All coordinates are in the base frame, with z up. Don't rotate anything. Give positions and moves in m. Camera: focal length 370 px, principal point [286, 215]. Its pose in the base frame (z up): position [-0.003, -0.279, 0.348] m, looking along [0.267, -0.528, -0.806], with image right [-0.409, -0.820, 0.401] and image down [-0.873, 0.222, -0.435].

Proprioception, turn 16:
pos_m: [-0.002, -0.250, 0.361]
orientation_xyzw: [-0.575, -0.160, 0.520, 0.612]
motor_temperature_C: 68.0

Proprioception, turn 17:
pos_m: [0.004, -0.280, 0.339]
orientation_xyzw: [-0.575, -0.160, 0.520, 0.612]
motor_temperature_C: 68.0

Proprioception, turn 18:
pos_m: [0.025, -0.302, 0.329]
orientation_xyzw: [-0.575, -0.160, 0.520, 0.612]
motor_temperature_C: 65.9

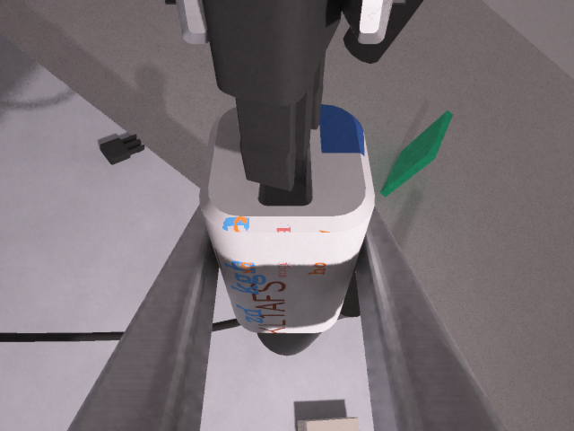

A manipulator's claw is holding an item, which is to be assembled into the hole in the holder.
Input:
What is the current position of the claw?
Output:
[0.025, -0.302, 0.329]
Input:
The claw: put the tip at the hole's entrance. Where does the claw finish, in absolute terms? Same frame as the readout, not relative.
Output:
[0.024, -0.303, 0.327]
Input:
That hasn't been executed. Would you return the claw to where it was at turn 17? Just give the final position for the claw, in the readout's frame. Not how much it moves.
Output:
[0.004, -0.280, 0.339]
